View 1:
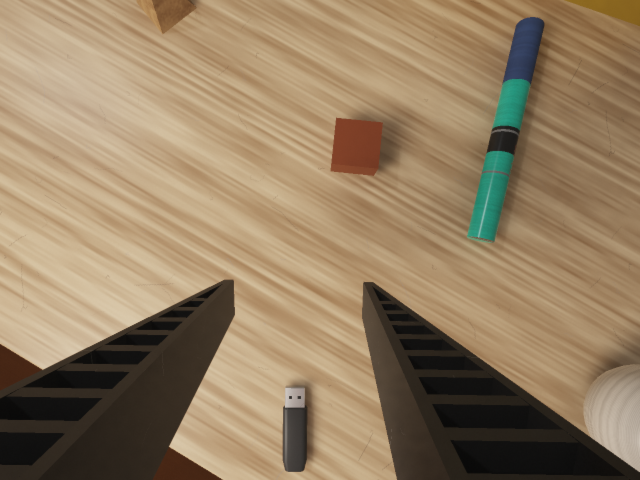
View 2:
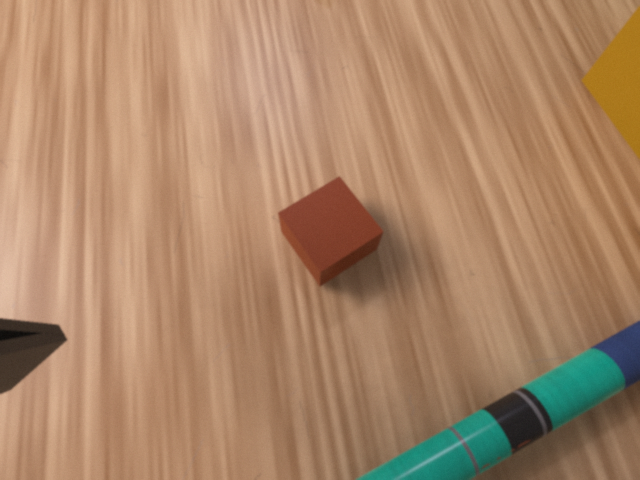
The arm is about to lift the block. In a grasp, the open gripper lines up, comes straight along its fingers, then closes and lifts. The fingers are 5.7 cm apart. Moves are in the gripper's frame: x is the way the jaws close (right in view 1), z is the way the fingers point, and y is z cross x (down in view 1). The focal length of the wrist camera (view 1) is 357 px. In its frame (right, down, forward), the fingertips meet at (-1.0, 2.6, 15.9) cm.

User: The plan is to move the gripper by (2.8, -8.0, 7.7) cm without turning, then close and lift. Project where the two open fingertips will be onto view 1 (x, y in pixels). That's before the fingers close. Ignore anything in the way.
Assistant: (305, 128) and (399, 129)

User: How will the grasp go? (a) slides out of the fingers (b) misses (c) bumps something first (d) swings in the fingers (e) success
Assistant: e

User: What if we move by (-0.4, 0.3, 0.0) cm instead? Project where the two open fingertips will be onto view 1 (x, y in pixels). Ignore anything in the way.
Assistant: (226, 303) and (354, 305)

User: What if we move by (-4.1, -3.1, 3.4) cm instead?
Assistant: (170, 217) and (279, 218)

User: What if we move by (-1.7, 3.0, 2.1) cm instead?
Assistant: (212, 337) and (322, 339)
